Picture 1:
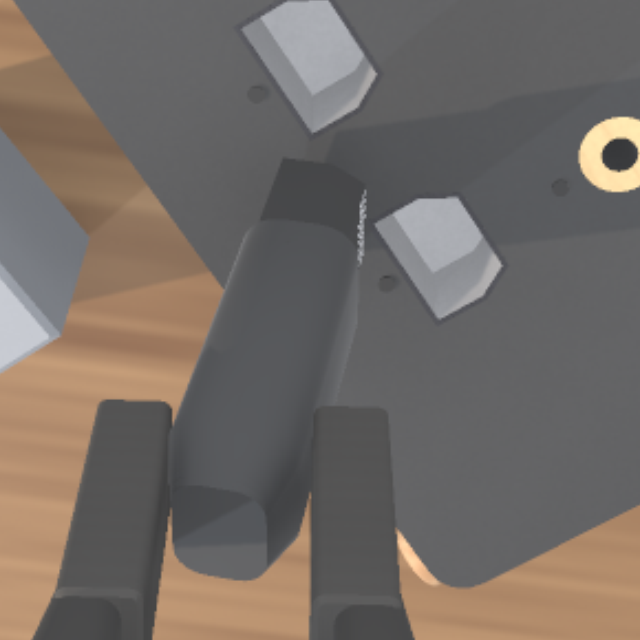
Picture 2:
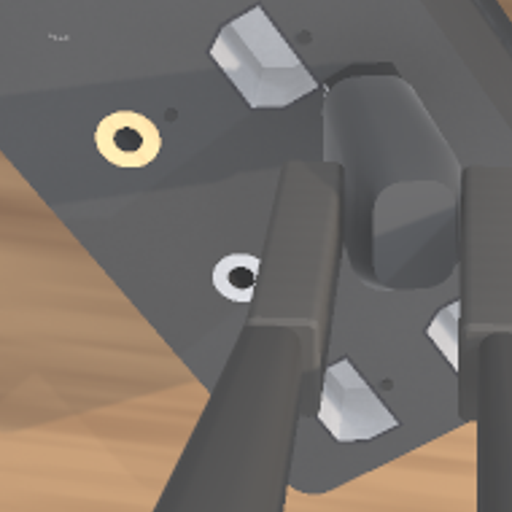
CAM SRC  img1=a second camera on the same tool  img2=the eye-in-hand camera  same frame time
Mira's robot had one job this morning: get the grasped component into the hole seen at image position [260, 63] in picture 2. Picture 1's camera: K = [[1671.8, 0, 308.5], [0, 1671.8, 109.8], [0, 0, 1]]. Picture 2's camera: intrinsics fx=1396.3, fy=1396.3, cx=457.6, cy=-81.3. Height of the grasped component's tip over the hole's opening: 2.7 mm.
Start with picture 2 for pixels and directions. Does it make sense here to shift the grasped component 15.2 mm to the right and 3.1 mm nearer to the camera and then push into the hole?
No. That move goes the wrong way. Swing the grasped component's tail end 8.3° to the left and 15.7° further from the camera, pivoting on its leading end. Roll it 34.0° anticlockwise, as seen from its tail end. Shift the grasped component 15.2 mm to the left and 3.1 mm nearer to the camera. Then slide it straight in.
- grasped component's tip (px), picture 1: (324, 212)
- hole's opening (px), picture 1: (443, 252)
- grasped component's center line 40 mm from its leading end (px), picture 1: (241, 465)
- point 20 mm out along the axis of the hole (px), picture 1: (455, 335)
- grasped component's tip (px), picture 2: (358, 112)
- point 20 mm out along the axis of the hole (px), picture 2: (238, 135)
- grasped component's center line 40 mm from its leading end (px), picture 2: (402, 208)
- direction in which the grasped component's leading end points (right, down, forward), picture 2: [-0.20, -0.14, 0.97]
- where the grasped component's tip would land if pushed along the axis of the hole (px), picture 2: (359, 103)
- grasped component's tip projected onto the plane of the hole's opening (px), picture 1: (324, 202)
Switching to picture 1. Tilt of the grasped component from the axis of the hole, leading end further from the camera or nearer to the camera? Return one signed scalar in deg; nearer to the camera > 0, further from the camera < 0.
12.3
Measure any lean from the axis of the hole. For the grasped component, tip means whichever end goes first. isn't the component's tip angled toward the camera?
yes
